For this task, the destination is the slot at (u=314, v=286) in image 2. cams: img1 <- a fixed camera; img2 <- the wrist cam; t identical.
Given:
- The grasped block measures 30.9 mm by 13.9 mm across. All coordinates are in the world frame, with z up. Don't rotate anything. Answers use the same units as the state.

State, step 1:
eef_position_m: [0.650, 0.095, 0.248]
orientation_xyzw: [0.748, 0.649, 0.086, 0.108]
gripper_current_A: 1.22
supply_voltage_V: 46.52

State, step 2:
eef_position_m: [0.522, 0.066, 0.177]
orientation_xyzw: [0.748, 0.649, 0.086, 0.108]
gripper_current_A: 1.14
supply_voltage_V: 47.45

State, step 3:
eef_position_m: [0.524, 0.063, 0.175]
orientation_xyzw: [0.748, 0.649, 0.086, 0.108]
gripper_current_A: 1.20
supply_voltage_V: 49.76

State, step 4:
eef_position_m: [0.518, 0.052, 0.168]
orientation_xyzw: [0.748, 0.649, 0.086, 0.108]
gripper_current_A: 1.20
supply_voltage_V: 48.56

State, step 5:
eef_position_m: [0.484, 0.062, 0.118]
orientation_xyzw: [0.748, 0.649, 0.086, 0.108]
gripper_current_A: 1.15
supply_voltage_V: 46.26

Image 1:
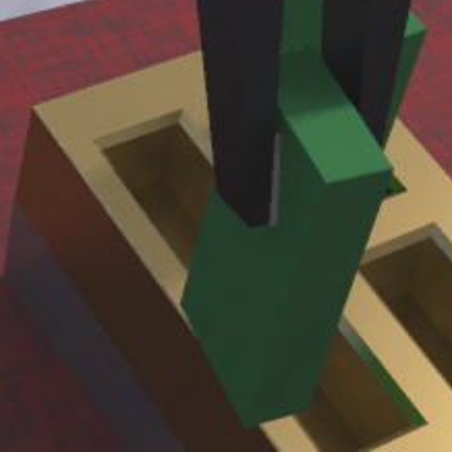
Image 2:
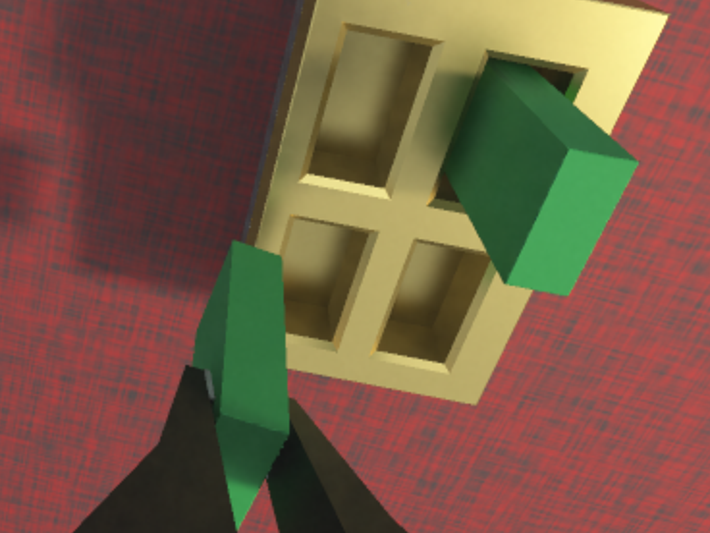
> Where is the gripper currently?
[0.484, 0.062, 0.118]

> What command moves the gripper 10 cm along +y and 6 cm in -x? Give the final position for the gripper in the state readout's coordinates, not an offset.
[0.424, 0.162, 0.118]

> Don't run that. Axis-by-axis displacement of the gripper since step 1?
[-0.166, -0.033, -0.130]
